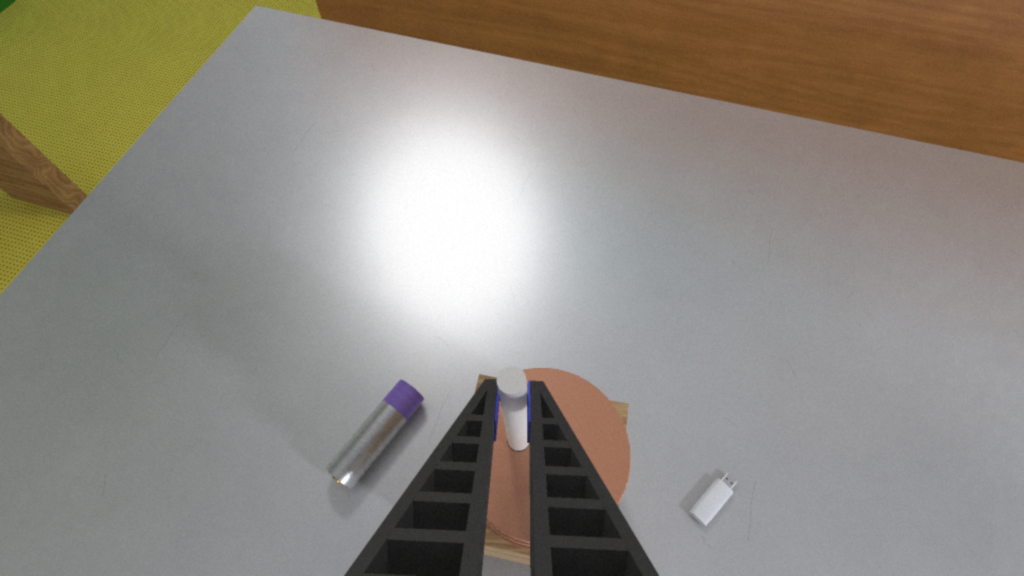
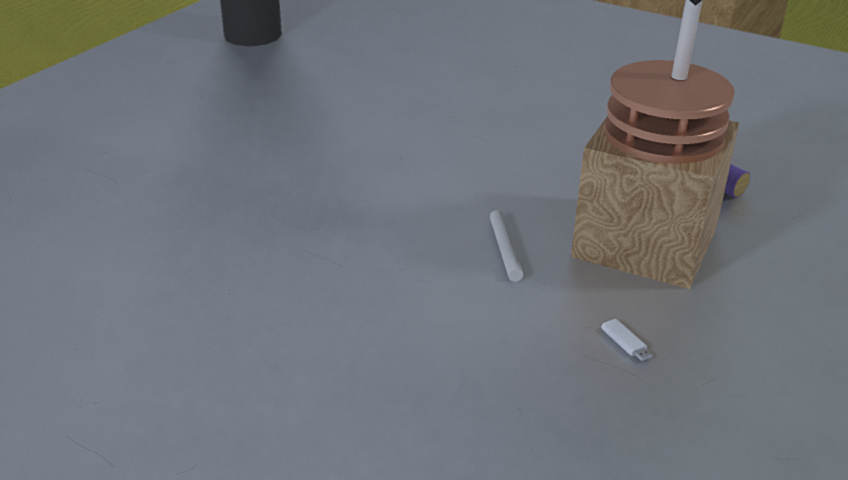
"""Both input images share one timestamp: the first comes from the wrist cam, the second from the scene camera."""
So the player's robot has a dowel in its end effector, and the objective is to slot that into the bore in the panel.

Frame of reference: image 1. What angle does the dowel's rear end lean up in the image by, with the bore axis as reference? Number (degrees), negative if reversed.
+1.2
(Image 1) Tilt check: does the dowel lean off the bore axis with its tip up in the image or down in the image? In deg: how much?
1.2 degrees down
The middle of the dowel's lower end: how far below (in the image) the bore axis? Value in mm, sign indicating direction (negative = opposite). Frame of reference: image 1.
0
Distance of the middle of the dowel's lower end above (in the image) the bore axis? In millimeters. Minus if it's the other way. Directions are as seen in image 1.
0
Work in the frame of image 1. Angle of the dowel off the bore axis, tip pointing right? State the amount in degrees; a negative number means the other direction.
+3.0
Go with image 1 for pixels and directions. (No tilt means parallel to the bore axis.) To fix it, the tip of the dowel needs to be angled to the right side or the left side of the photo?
It needs to be angled to the left side.
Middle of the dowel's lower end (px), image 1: (518, 439)
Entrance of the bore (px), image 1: (518, 440)
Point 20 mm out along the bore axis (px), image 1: (519, 428)
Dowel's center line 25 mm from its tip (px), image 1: (516, 422)
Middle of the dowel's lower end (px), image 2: (679, 77)
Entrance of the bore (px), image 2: (678, 77)
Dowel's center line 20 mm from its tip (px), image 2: (685, 46)
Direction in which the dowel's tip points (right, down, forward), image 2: [-0.04, 0.85, 0.52]
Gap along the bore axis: 0 mm
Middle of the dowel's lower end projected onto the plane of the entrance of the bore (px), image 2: (679, 77)
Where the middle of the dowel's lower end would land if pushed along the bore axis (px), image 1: (518, 439)
